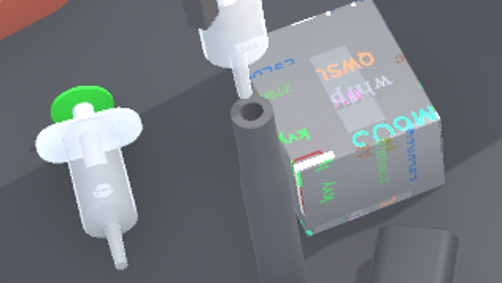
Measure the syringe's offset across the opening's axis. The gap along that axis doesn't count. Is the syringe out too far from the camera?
Yes
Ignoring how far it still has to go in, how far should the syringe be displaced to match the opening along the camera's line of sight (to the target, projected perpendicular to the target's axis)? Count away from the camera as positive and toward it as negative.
-4 mm
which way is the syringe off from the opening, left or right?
left
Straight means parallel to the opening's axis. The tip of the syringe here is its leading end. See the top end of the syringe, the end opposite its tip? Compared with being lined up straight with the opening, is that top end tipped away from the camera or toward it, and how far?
Away from the camera, 8 degrees.
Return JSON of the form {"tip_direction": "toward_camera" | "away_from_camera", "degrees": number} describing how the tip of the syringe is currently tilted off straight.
{"tip_direction": "toward_camera", "degrees": 8}
